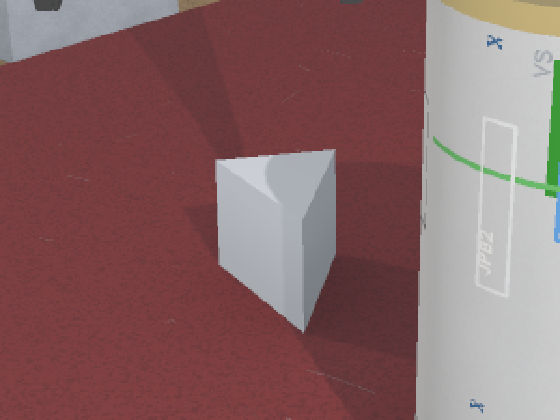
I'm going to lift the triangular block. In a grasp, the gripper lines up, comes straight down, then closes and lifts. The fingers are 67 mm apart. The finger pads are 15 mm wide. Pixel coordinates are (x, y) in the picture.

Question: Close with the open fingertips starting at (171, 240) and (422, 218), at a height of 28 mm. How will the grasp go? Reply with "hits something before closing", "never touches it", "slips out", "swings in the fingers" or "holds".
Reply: holds
